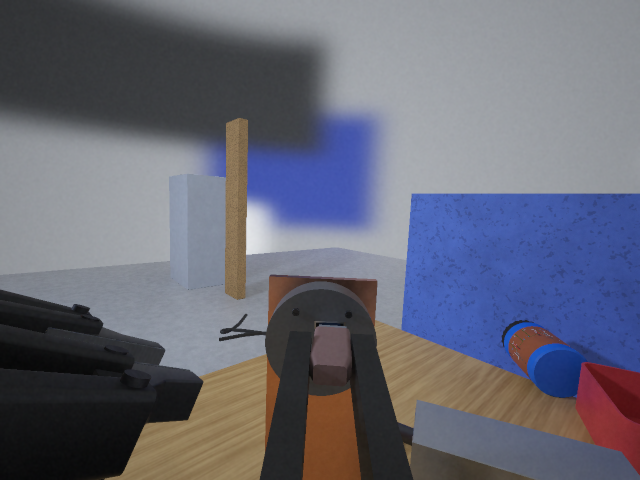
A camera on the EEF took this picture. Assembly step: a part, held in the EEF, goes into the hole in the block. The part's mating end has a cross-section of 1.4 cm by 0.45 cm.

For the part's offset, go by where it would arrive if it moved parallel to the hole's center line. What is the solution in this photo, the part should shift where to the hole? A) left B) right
A
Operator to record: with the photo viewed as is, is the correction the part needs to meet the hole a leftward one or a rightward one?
Leftward
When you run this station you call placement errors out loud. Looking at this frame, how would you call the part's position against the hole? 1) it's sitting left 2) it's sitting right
2
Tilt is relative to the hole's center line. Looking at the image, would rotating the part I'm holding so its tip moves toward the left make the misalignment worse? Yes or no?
No
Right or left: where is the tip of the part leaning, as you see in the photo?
right
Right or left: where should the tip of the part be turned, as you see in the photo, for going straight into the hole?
left
